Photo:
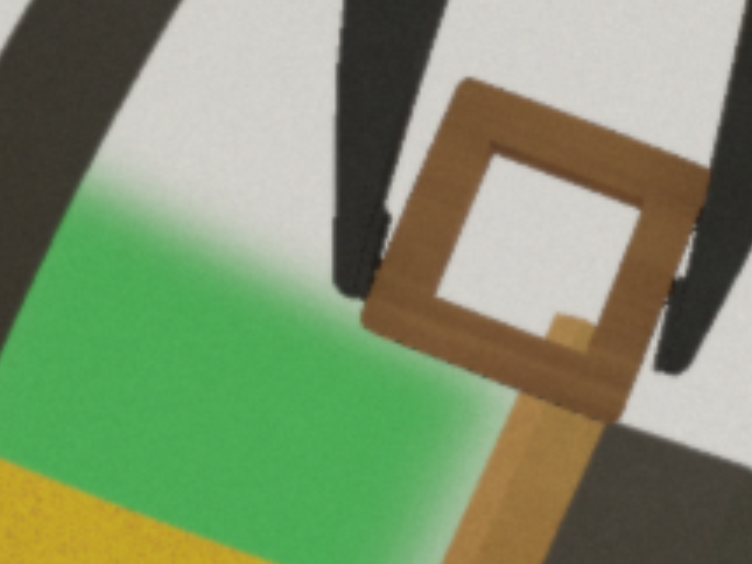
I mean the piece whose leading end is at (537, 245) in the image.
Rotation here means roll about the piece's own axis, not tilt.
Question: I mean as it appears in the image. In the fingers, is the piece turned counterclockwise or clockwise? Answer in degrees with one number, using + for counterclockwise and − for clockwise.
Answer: -8
